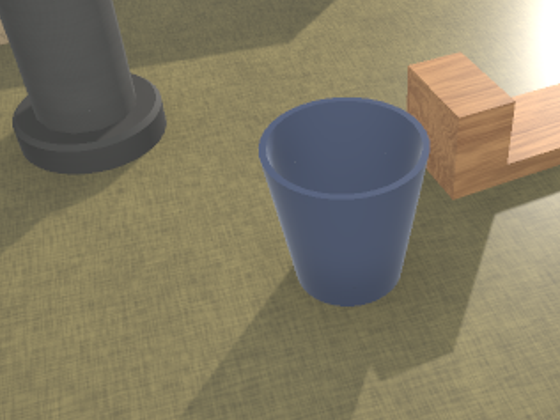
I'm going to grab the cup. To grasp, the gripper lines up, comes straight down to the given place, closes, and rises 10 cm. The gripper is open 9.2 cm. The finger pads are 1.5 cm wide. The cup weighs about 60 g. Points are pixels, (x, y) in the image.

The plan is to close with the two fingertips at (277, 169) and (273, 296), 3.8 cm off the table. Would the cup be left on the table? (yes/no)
yes
